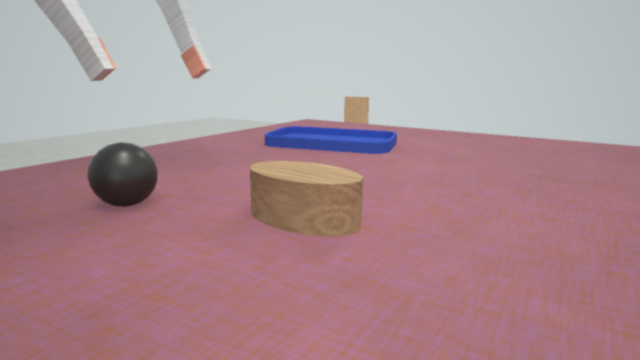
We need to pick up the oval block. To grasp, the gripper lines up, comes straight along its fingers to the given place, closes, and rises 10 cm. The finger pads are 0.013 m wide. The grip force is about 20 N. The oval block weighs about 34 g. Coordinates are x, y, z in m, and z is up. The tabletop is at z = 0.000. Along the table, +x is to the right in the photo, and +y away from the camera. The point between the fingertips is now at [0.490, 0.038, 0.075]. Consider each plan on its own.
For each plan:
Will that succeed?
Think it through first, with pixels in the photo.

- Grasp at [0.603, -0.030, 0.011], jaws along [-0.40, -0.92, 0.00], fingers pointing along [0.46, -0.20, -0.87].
Open fingertips: [334, 245] and [382, 198]
Their height above the table: 0.011 m
Way in: clear.
The fingers overlap it by 0.021 m from their tips.
They meet a corner or a slope.
That's too steep for friction to hold.
Answer: No

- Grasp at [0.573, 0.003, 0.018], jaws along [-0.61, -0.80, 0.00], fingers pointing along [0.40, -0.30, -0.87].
Open fingertips: [253, 201] and [338, 174]
Their height above the table: 0.018 m
Way in: clear.
The fingers overlap it by 0.014 m from their tips.
Width at the pads: 0.040 m
Once gripped, the pads press on it head-on.
Weight: about 34 g
Center of mass: [303, 195]
The pads can hold that.
Answer: Yes

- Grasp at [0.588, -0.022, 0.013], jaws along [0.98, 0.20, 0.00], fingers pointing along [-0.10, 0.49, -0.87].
Open fingertips: [256, 212] and [398, 205]
Their height above the table: 0.013 m
Way in: clear.
The fingers overlap it by 0.012 m from their tips.
They meet a corner or a slope.
That's too steep for friction to hold.
Answer: No

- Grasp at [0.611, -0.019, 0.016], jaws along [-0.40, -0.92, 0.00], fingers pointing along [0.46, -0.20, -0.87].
Open fingertips: [353, 224] and [394, 184]
Their height above the table: 0.016 m
Way in: clear.
The fingers overlap it by 0.015 m from their tips.
They meet a corner or a slope.
That's too steep for friction to hold.
Answer: No

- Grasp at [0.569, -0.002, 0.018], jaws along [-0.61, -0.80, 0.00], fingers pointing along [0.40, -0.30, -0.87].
Open fingertips: [243, 205] and [332, 176]
Their height above the table: 0.018 m
Way in: clear.
The fingers overlap it by 0.014 m from their tips.
Width at the pads: 0.040 m
Once gripped, the pads press on it head-on.
Weight: about 34 g
Center of mass: [303, 195]
The pads can hold that.
Answer: Yes

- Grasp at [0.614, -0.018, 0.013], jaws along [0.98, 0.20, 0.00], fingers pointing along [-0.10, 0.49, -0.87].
Open fingertips: [311, 212] and [446, 204]
Their height above the table: 0.013 m
Way in: a finger hits the oval block at [310, 193].
Answer: No
